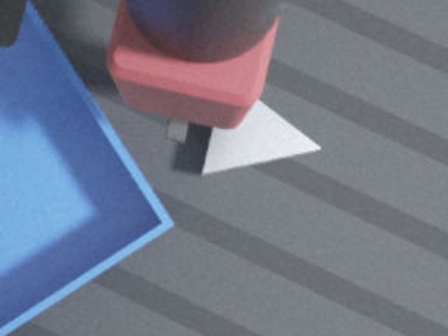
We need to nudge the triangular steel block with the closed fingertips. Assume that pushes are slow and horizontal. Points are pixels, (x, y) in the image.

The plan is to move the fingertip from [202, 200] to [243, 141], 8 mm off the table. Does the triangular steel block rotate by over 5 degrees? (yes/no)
yes
